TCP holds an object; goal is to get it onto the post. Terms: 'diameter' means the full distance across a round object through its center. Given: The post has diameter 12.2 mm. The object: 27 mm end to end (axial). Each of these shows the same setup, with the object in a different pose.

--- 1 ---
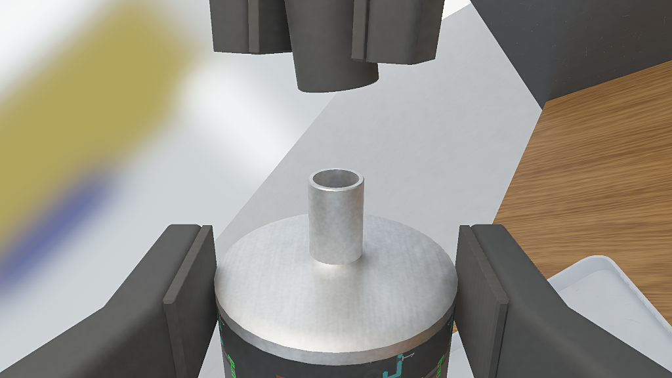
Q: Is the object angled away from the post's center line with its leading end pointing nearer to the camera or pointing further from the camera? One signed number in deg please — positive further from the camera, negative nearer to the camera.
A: -3
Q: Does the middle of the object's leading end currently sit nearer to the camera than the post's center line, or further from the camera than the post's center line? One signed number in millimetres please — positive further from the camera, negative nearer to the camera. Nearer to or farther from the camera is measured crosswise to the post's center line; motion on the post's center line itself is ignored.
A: 3.4
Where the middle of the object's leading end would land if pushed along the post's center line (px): (338, 172)

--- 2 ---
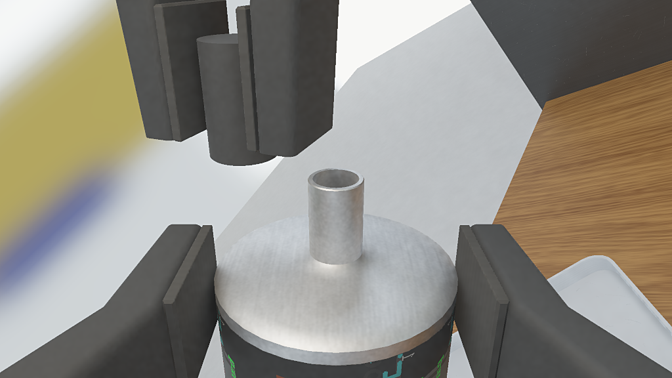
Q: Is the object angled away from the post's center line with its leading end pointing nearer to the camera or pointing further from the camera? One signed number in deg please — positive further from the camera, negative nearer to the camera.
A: 0
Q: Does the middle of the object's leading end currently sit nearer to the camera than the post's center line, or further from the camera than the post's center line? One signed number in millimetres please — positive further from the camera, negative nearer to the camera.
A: 16.9
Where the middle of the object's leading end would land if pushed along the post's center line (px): (245, 154)

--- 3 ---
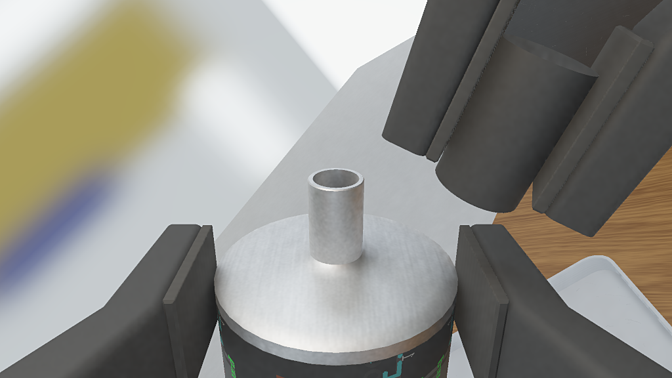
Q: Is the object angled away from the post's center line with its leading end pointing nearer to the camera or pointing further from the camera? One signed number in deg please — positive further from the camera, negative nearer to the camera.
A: 4
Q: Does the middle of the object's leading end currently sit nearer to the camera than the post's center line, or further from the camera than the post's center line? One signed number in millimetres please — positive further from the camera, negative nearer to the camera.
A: -7.0
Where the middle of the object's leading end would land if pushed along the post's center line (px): (473, 200)

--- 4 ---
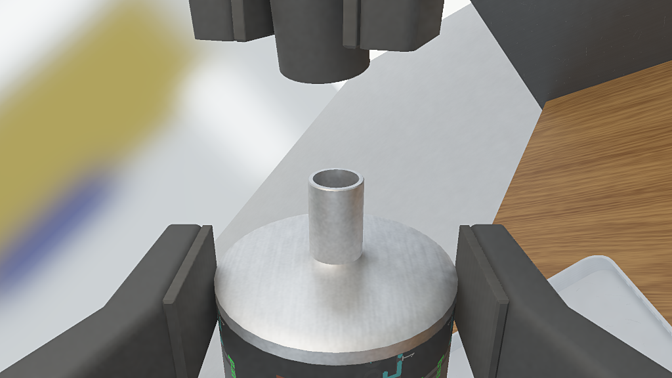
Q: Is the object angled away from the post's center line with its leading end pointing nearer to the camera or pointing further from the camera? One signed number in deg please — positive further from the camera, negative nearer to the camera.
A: 11
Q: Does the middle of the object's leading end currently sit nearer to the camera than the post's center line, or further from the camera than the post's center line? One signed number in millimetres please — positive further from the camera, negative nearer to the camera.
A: -4.9
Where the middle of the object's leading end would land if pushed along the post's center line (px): (325, 187)

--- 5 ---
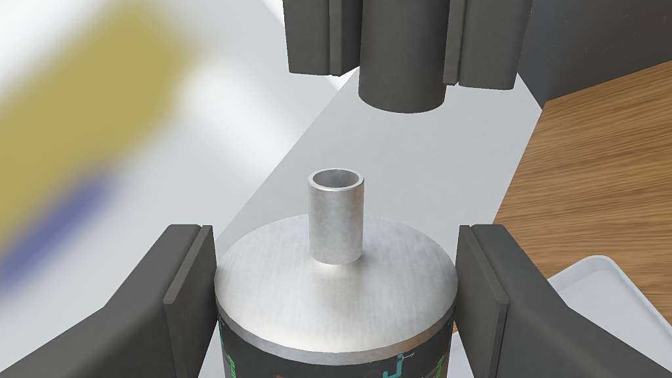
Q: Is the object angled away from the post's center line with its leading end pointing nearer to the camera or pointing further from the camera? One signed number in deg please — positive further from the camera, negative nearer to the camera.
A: 9
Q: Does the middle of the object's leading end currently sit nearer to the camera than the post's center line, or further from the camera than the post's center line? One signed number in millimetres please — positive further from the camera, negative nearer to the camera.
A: -1.6
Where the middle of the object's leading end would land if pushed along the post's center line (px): (396, 182)

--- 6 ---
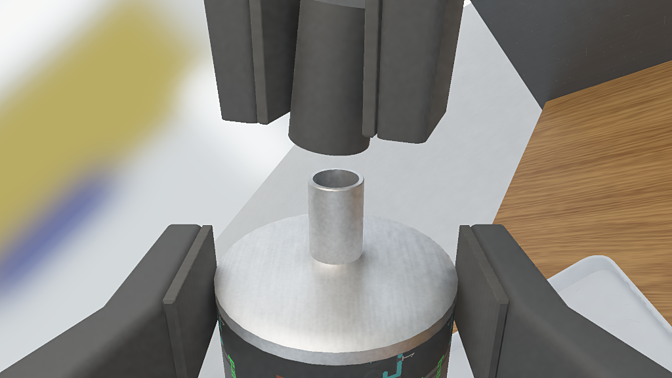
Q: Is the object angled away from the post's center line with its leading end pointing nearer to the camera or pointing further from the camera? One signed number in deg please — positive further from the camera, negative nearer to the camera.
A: 3
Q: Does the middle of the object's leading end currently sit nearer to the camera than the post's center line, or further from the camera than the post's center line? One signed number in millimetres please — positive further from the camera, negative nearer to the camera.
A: -1.2
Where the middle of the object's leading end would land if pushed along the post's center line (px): (329, 180)

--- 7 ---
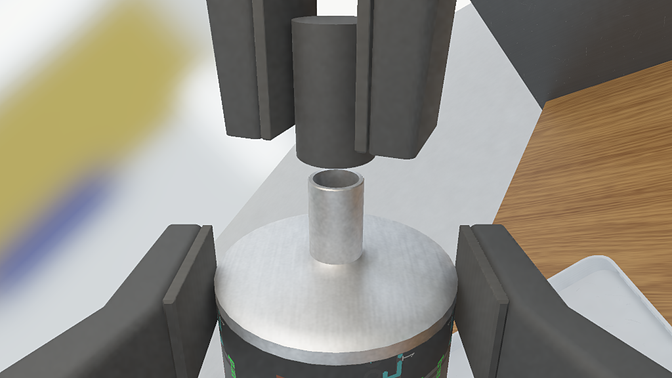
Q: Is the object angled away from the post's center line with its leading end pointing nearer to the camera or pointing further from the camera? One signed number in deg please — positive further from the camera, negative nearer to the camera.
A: 0
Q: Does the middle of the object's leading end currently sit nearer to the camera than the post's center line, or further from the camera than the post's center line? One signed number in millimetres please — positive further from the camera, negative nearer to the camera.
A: 0.0
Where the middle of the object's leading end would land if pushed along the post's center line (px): (335, 178)

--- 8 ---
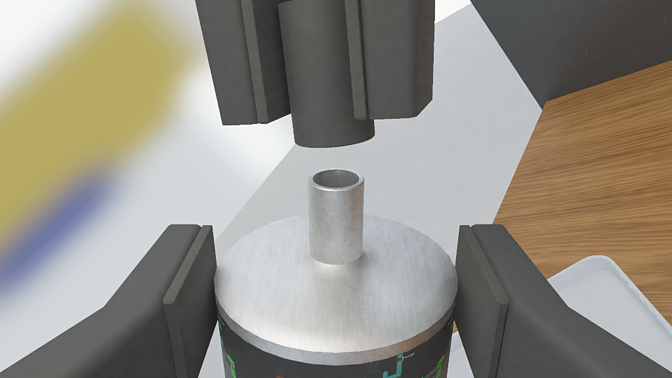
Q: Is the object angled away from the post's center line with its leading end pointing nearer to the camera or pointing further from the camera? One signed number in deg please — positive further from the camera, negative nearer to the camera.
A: -7
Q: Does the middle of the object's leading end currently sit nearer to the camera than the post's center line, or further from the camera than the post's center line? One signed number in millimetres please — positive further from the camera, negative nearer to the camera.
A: -0.2
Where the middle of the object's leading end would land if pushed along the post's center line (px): (334, 178)
